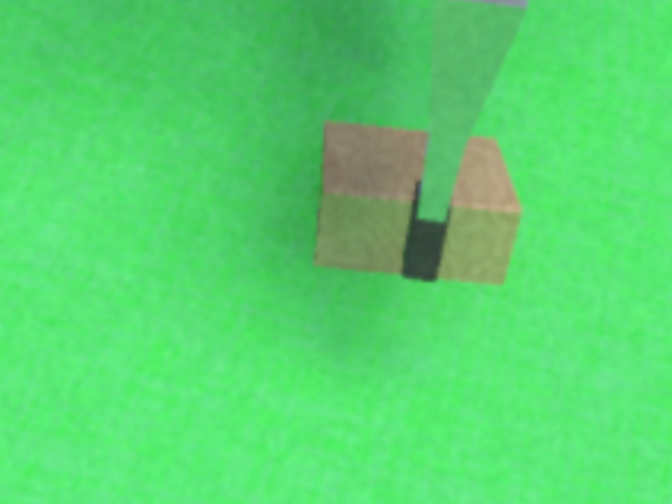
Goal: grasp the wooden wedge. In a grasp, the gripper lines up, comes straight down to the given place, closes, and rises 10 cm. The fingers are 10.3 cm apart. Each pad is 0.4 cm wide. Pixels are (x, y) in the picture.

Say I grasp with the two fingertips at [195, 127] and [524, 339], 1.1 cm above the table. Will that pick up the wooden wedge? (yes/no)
no
